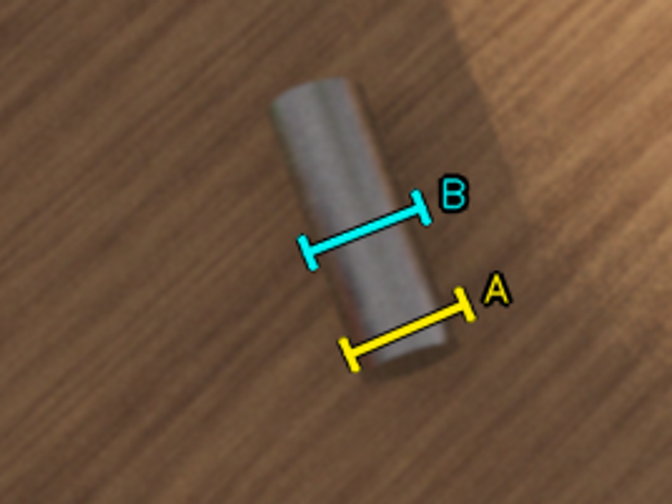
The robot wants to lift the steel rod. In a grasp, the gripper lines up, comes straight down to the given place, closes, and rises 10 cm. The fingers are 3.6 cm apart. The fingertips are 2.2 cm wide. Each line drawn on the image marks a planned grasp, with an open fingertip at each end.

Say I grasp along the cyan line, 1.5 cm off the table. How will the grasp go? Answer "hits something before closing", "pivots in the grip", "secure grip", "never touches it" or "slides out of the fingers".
secure grip
